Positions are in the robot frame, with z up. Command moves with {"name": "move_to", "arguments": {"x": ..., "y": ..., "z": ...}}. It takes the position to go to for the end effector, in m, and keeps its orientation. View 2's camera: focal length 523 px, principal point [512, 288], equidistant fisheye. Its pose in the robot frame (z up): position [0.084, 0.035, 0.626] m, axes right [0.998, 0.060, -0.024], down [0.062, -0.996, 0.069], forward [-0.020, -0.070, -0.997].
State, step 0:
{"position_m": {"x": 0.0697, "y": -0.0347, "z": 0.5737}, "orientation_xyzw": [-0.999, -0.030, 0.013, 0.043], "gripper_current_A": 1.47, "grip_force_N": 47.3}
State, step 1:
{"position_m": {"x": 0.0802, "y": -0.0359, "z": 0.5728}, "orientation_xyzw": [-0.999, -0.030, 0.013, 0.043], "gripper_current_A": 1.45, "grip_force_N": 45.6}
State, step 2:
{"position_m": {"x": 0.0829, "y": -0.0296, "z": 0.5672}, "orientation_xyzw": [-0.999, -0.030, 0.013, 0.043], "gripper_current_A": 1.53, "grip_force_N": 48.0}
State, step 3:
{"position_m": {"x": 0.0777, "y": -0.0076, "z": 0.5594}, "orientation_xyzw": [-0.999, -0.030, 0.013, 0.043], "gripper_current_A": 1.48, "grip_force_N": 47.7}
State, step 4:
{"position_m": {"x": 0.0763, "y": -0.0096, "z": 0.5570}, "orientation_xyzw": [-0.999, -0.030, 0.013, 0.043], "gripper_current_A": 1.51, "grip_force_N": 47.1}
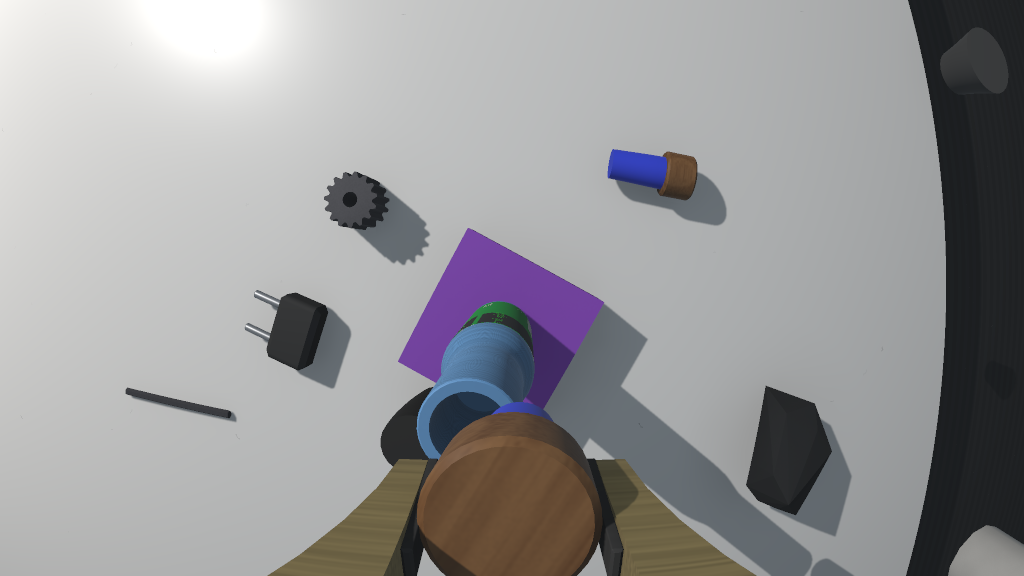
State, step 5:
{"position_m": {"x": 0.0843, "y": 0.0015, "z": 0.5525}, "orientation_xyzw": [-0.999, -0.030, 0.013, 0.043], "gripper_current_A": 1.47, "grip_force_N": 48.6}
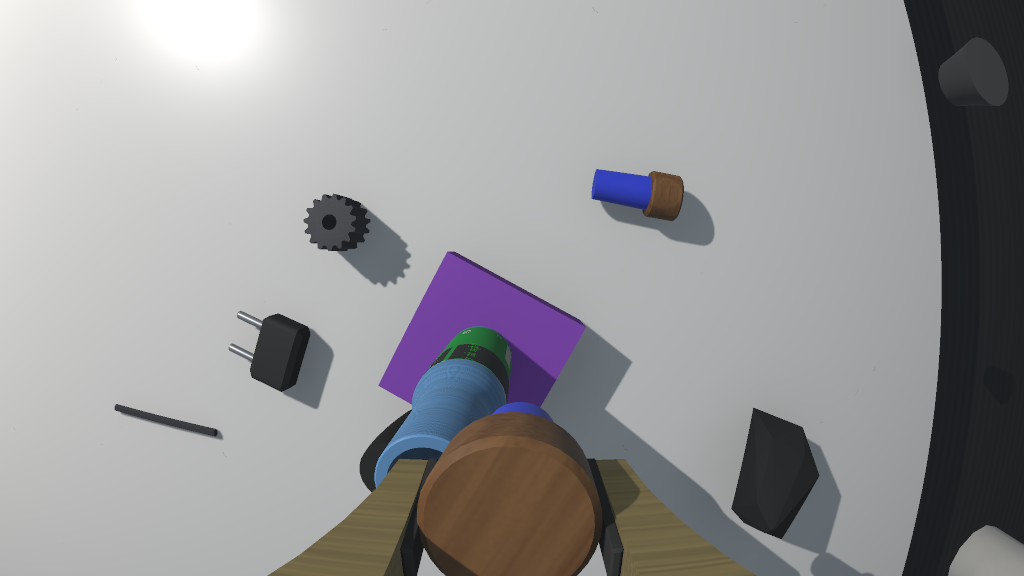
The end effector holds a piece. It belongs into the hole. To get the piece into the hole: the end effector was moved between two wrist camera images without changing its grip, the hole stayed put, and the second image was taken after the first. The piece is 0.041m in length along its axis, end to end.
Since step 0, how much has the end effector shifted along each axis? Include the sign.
{"x": 0.0146, "y": 0.0362, "z": -0.0212}
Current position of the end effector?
{"x": 0.0843, "y": 0.0015, "z": 0.5525}
